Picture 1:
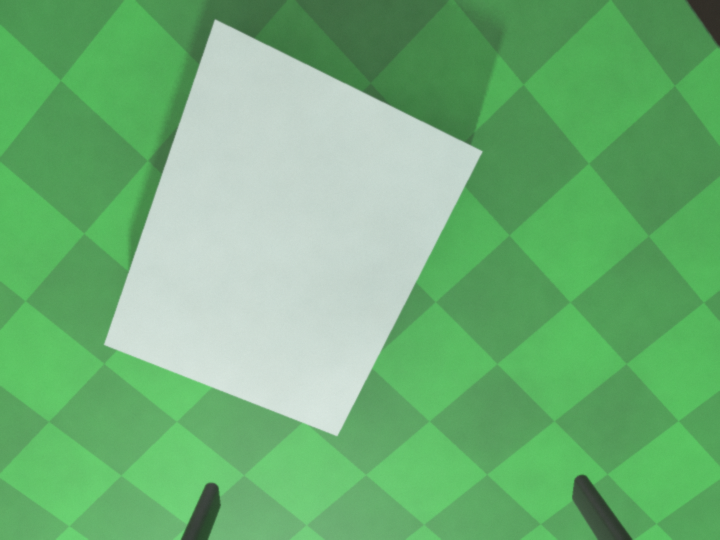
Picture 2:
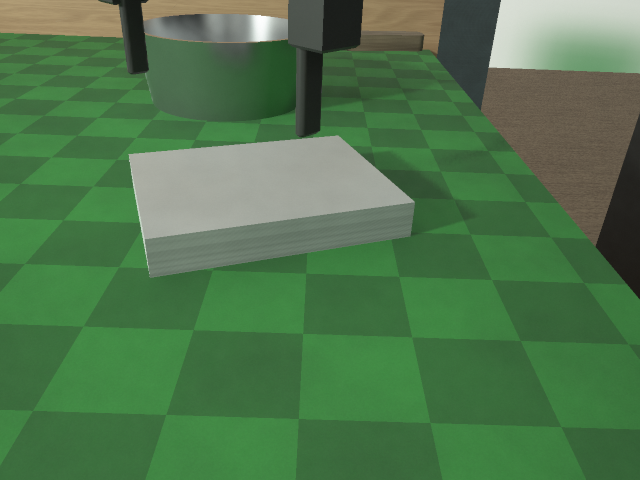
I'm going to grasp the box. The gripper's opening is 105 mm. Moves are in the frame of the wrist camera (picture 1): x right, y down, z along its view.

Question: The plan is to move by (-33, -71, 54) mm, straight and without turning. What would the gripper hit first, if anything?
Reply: The box
